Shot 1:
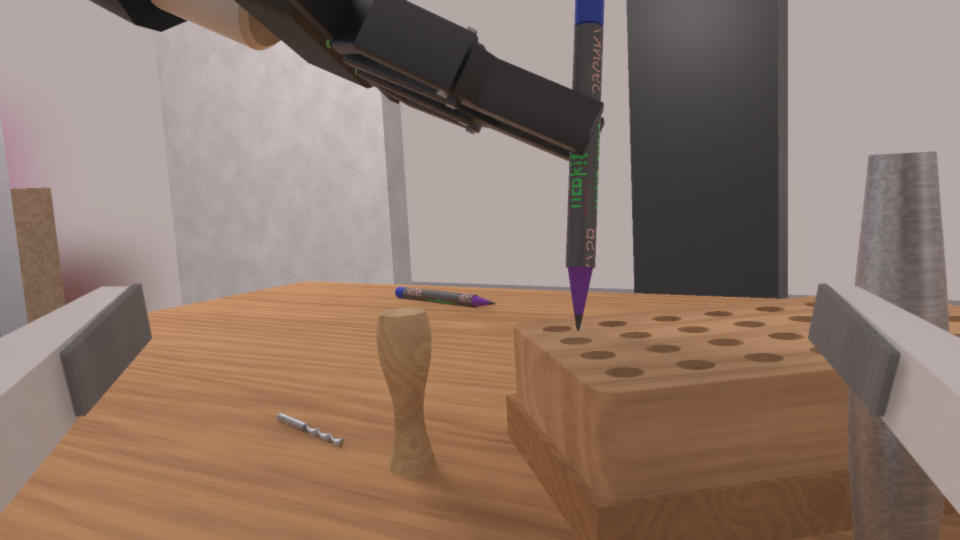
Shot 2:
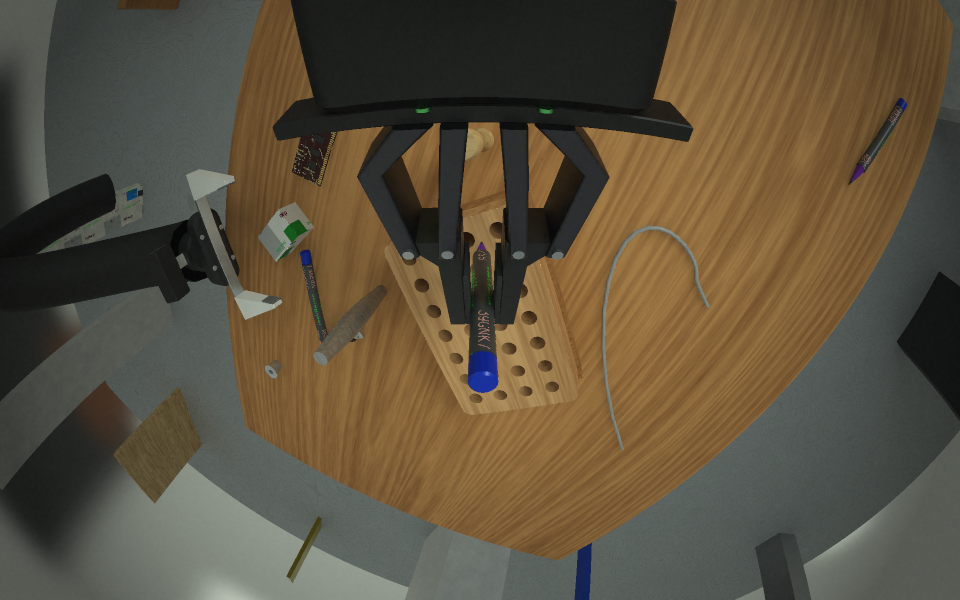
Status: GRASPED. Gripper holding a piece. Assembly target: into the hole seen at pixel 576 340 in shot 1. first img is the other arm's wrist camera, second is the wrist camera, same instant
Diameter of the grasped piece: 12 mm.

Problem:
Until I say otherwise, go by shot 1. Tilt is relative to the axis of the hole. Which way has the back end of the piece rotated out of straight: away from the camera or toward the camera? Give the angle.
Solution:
Away from the camera, 11°
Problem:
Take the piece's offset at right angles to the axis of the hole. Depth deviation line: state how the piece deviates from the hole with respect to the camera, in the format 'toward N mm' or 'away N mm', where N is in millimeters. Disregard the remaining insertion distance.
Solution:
away 11.5 mm
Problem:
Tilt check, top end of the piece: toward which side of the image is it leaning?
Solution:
Right
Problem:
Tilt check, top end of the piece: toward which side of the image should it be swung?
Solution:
Left
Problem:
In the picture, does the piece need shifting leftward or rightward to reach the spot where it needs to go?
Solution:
It needs shifting leftward.
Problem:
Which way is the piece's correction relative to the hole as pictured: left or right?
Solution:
Left
